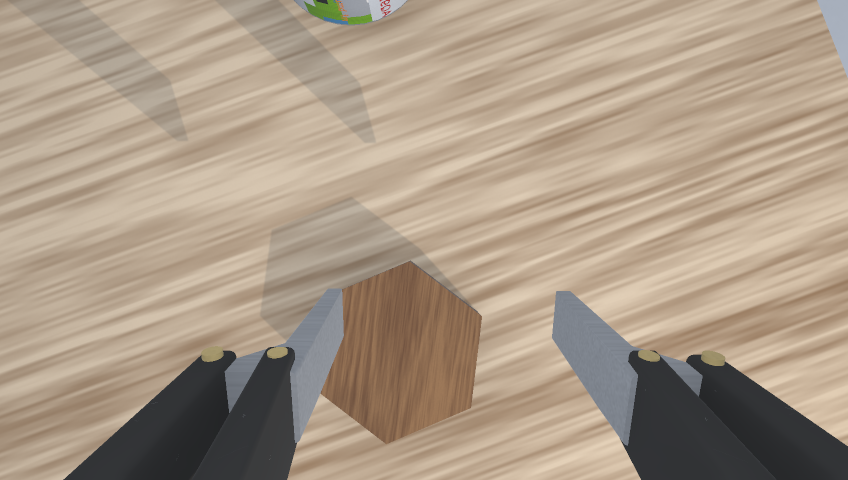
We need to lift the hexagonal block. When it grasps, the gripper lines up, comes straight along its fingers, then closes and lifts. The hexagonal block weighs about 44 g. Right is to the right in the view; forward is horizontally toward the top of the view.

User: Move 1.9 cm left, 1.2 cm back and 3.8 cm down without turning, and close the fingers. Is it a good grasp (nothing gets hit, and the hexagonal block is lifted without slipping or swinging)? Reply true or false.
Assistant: true

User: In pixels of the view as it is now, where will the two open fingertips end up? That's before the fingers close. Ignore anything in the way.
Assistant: [316, 327] and [484, 329]

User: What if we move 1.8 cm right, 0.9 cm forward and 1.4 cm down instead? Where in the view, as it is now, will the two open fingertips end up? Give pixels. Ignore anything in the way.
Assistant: [394, 285] and [586, 287]

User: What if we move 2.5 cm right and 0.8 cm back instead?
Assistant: [413, 336] and [623, 338]
